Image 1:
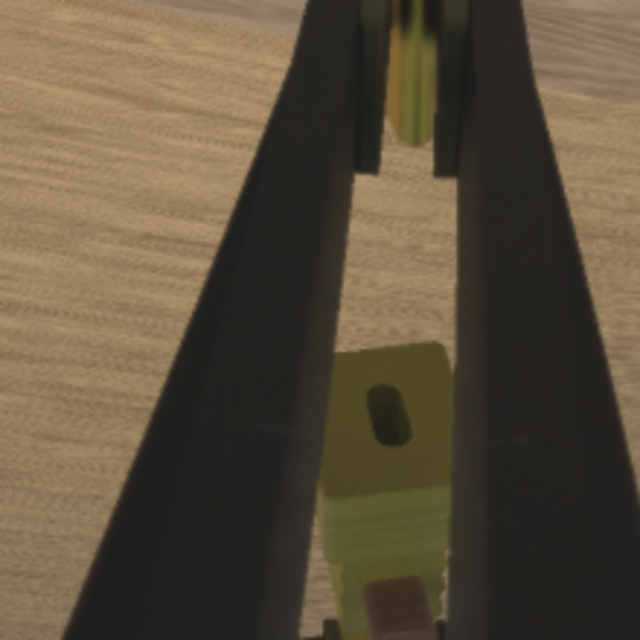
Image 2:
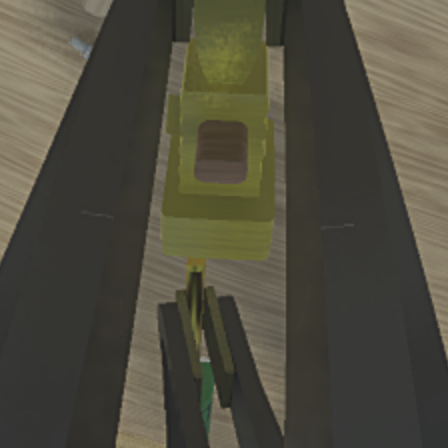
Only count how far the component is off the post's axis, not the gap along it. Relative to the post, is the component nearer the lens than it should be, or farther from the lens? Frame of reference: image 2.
Nearer
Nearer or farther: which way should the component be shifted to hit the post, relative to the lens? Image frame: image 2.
Farther
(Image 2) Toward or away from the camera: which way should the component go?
Away from the camera
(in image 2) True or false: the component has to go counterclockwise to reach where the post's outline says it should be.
False.
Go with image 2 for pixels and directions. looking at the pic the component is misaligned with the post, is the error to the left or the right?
to the right
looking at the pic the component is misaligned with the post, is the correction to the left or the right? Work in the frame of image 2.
to the left
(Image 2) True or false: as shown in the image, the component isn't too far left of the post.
True
